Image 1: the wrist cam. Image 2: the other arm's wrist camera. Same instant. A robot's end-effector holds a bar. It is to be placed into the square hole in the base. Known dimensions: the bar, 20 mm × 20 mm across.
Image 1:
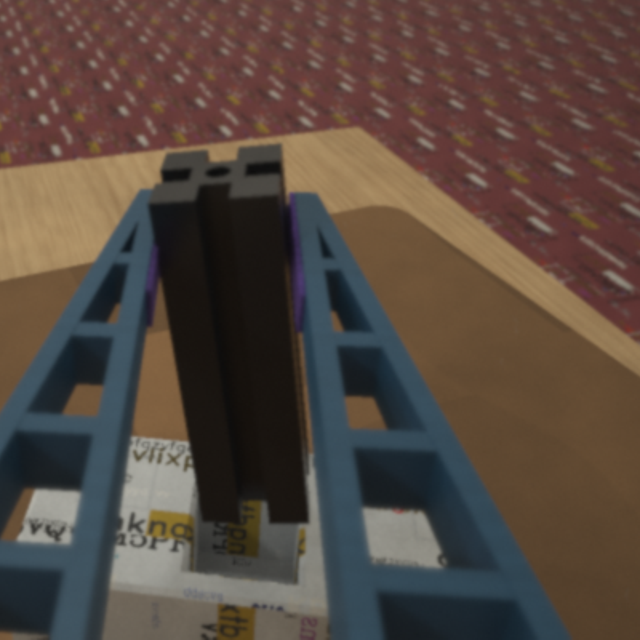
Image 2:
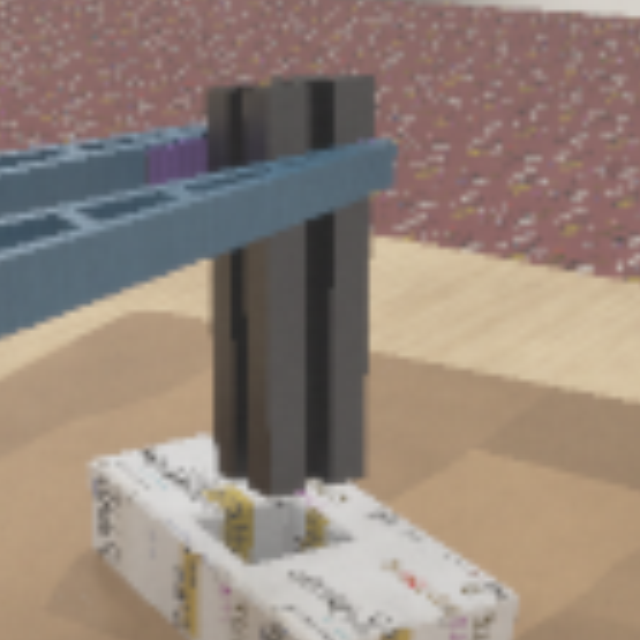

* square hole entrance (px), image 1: (245, 530)
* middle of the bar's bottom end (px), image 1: (257, 484)
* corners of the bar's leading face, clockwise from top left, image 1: (212, 449), (309, 449), (309, 524), (202, 522)
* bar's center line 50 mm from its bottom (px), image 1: (230, 266)
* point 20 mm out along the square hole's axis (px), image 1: (249, 456)
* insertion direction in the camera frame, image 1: [0.02, 0.88, 0.48]
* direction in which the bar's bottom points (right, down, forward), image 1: [0.16, 0.88, 0.45]
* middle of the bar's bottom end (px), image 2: (288, 475)
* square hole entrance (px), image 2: (270, 526)
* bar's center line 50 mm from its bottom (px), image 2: (288, 194)
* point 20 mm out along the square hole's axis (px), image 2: (277, 429)
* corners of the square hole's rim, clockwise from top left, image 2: (194, 516), (289, 493), (349, 537), (250, 562)
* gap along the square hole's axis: 11.1 mm
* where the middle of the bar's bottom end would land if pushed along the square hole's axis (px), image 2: (284, 528)
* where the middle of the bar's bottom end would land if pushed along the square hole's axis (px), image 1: (255, 524)
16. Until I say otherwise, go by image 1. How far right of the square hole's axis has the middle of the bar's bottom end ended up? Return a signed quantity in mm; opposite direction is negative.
1.9
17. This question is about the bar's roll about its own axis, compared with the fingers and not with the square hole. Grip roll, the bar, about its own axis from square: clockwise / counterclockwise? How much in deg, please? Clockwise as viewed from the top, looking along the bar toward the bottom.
clockwise, 4.1°
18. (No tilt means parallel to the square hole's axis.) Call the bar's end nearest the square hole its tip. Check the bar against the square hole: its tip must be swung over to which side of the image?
Left
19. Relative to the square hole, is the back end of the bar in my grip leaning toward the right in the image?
No
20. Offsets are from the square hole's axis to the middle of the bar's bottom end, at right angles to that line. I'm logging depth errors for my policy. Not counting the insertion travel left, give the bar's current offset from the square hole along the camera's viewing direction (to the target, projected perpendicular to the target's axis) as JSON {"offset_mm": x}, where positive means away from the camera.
{"offset_mm": 1.9}
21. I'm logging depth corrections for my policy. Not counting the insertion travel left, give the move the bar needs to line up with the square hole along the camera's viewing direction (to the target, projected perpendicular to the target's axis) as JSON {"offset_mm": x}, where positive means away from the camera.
{"offset_mm": -1.9}
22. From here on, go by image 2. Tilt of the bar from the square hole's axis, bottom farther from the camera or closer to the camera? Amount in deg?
closer, 6.8°
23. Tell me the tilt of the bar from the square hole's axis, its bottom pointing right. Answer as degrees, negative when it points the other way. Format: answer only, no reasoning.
4.1
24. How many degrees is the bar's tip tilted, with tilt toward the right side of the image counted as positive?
4.1°
